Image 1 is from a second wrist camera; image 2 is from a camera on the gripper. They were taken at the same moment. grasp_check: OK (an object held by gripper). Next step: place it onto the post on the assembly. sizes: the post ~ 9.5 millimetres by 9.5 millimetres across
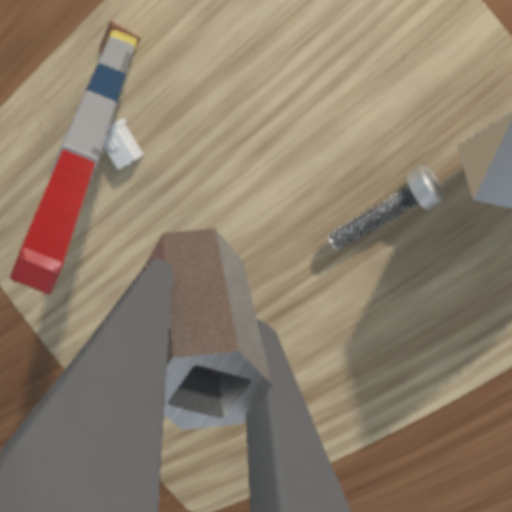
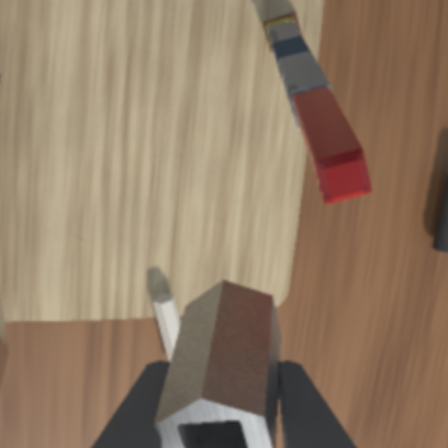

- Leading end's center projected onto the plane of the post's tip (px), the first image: [192, 248]

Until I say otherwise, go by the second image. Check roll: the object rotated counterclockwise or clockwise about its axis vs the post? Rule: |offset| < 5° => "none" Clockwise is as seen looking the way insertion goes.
none

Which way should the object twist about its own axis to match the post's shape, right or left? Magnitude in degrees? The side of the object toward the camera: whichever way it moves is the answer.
Left, 3°
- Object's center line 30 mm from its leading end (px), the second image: [217, 427]
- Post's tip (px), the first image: [34, 275]
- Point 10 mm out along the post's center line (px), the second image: [354, 201]
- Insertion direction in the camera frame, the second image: [0.00, -0.23, 0.97]

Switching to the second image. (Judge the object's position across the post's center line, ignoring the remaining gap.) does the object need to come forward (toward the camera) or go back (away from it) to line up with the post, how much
forward, 22.5 mm

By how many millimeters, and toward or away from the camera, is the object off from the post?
22.5 mm away from the camera.

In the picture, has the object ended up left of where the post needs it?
Yes

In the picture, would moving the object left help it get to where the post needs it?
No
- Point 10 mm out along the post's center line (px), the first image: [23, 304]
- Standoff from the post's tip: 5.9 mm
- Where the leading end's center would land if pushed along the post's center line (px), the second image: [233, 304]

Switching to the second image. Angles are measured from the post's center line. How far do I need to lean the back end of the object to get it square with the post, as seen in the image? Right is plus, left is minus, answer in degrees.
6°
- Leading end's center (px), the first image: [191, 265]
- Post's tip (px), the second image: [345, 179]

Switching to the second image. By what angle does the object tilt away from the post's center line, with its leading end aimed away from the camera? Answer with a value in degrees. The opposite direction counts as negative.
-1
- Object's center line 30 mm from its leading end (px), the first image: [206, 375]
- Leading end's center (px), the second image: [233, 320]
